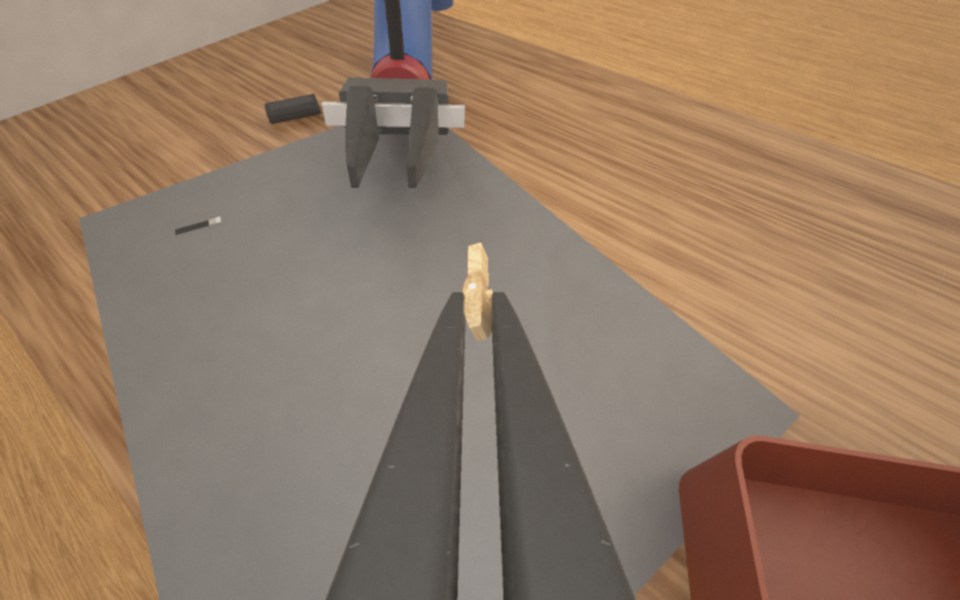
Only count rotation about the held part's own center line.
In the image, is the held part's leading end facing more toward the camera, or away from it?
Away
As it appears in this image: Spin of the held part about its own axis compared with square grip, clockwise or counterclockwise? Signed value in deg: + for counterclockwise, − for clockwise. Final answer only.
19.2
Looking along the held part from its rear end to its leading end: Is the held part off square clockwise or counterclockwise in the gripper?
Counterclockwise
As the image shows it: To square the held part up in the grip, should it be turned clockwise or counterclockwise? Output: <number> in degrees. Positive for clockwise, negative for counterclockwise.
19.2
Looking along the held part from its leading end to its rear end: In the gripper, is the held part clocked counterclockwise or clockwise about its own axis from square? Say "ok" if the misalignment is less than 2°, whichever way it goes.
Clockwise
